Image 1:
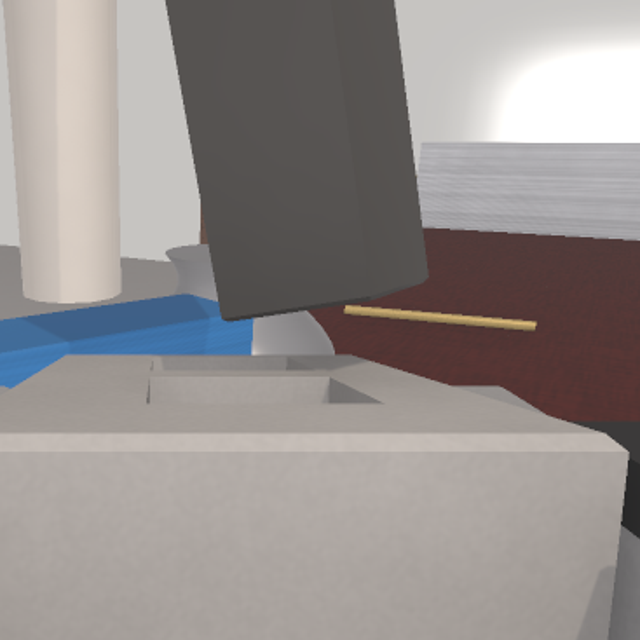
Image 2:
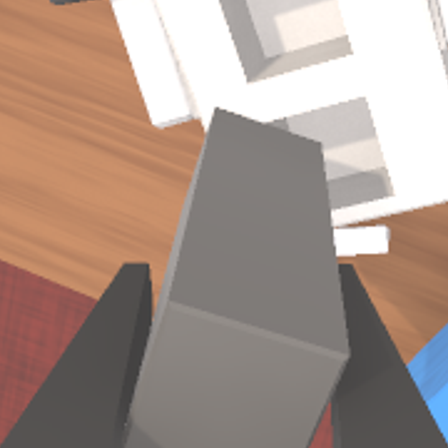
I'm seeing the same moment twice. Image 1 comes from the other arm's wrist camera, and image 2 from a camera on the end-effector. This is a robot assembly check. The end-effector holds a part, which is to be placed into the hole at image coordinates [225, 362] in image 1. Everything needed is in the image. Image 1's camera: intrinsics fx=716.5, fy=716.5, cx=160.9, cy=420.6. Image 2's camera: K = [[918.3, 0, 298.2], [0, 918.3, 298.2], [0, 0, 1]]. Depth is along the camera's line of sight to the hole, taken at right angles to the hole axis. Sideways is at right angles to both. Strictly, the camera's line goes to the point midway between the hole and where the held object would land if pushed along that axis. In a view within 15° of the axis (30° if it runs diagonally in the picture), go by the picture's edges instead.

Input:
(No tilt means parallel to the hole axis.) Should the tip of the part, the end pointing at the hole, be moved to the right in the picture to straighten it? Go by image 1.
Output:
No

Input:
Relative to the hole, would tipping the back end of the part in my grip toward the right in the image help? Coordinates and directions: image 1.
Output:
Yes

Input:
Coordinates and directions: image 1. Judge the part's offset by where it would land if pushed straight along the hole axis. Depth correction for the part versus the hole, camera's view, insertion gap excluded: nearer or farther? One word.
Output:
farther

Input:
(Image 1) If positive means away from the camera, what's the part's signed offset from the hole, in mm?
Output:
-2 mm

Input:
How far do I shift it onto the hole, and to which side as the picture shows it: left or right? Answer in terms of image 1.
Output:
16 mm to the left

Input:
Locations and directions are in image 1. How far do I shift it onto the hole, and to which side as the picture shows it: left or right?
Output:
16 mm to the left

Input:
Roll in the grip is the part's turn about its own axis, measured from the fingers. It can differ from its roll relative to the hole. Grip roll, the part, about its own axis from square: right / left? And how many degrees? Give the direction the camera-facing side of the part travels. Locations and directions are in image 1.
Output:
Left, 19°

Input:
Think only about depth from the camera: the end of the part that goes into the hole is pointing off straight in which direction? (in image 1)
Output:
Away from the camera

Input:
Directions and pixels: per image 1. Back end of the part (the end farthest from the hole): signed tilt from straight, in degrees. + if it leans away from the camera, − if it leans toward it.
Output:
-2°
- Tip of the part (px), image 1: [327, 302]
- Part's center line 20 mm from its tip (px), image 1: [308, 174]
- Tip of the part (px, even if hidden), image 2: [251, 174]
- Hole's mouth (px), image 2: [329, 159]
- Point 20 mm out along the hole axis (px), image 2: [317, 194]
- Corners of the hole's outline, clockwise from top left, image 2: [261, 123], [365, 95], [395, 195], [295, 219]
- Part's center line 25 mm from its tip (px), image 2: [247, 214]
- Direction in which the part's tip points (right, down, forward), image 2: [-0.02, -0.45, 0.89]
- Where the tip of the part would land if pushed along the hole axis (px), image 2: [260, 157]
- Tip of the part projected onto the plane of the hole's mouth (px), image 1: [324, 365]

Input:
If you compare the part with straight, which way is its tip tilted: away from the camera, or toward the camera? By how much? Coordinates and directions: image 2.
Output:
Away from the camera, 8 degrees
